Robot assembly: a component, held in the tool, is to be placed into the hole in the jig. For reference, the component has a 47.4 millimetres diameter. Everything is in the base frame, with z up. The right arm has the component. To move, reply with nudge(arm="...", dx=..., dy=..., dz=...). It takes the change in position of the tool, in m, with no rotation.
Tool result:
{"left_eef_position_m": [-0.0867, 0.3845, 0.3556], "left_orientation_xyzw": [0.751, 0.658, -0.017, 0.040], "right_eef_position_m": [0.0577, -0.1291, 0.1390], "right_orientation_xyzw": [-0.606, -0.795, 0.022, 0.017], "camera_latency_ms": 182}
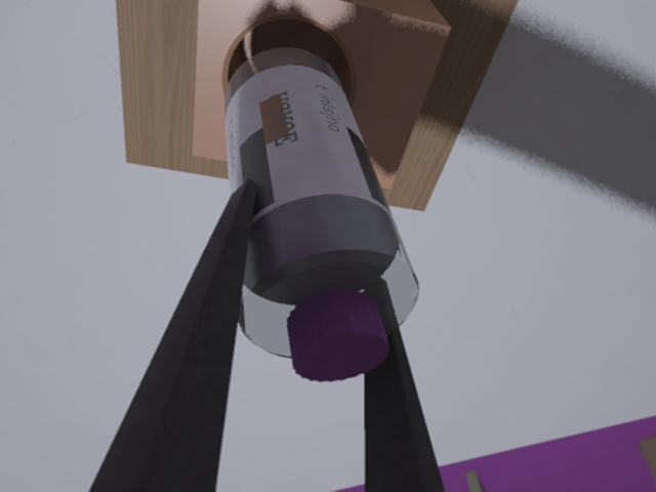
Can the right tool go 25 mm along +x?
nudge(arm="right", dx=0.0250, dy=0.0000, dz=0.0000)
